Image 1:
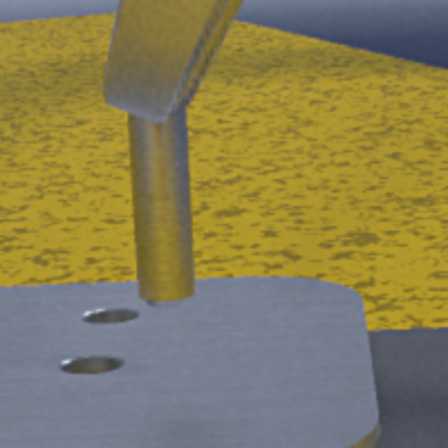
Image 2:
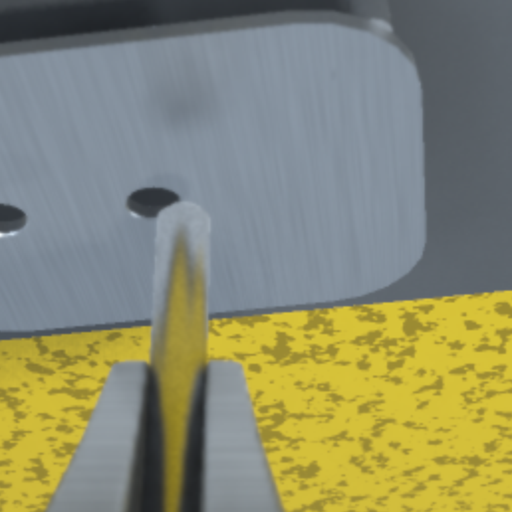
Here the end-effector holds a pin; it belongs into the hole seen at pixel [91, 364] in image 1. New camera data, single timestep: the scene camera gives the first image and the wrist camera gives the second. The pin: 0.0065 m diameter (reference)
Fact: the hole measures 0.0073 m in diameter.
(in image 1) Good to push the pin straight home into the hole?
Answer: No. Move the pin 9.2 mm left and 6.8 mm away from the camera. Then slide it straight in.
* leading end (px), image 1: [167, 302]
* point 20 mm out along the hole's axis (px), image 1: [78, 196]
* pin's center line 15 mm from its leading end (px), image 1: [160, 169]
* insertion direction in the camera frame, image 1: [0.05, 0.95, 0.31]
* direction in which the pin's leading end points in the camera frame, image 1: [0.04, 0.96, 0.28]
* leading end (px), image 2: [183, 212]
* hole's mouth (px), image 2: [153, 204]
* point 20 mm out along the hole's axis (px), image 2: [151, 338]
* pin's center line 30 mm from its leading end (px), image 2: [175, 447]
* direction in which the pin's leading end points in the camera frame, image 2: [-0.01, -0.72, 0.70]
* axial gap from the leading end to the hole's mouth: 8.6 mm
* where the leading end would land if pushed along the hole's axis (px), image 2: [183, 156]
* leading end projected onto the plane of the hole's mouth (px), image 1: [172, 376]
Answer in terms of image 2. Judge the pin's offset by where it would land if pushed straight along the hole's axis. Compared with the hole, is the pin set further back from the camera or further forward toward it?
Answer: Further forward
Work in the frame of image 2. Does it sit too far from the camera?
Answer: No.
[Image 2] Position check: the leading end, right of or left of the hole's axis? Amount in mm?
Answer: right, 3.9 mm
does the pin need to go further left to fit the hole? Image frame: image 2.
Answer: yes
